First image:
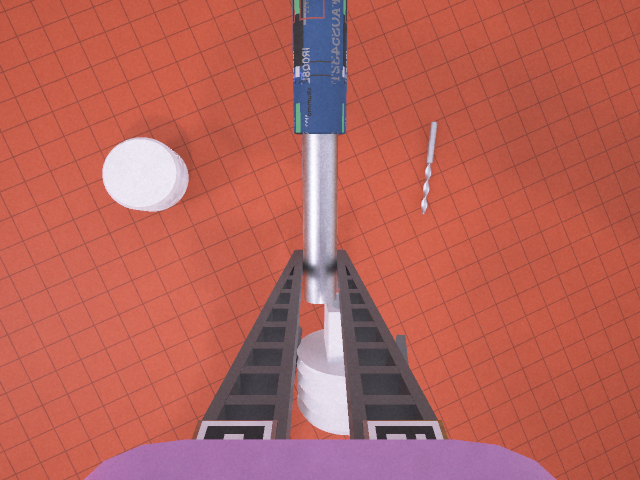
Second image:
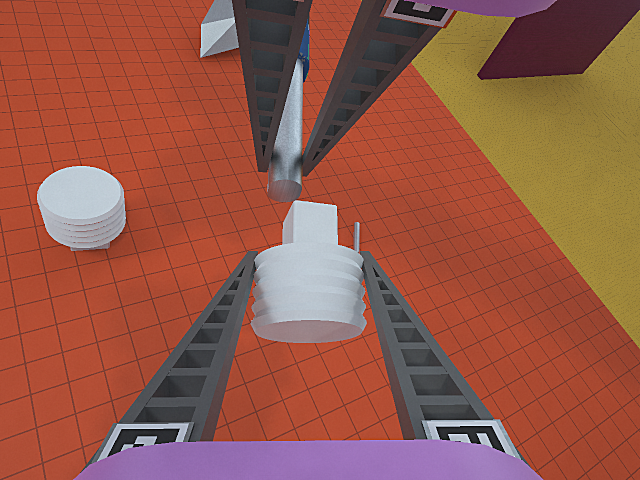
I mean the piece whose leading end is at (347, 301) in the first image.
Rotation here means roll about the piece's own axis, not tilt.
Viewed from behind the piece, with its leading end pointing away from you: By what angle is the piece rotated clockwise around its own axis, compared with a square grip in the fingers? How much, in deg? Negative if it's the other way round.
15
